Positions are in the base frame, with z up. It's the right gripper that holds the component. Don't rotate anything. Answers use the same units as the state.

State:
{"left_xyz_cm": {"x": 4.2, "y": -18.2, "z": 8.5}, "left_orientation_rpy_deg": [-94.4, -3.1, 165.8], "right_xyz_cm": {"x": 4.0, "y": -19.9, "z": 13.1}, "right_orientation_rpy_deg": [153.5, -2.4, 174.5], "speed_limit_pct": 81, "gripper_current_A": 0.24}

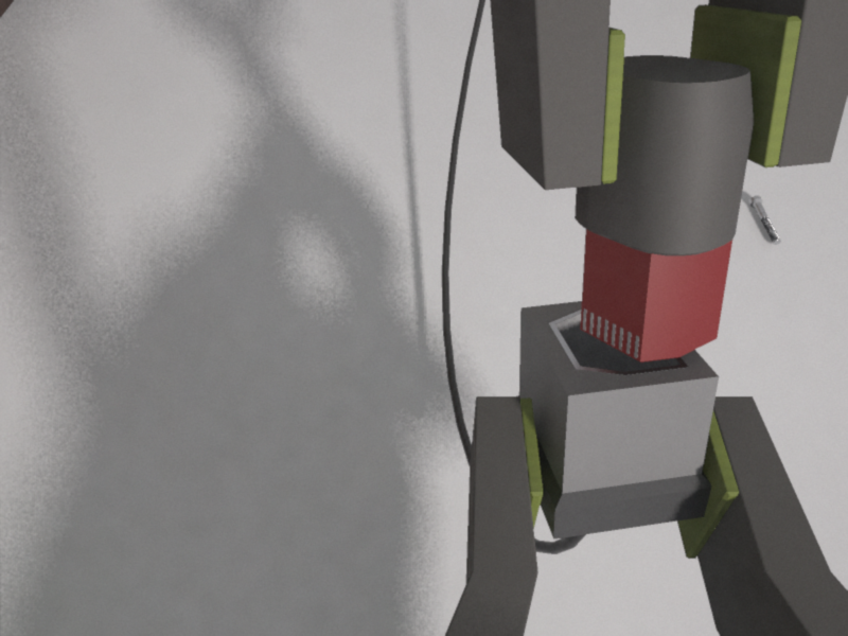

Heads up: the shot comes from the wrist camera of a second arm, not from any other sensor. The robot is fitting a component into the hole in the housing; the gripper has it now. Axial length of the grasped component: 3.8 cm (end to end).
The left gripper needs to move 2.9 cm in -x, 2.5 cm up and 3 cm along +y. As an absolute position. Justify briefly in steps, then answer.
Now at {"x": 4.2, "y": -18.2, "z": 8.5}
Move by {"x": -2.9, "y": 3.0, "z": 2.5}
x: 4.2 - 2.9 = 1.3
y: -18.2 + 3.0 = -15.2
z: 8.5 + 2.5 = 11.0
So: {"x": 1.3, "y": -15.2, "z": 11.0}
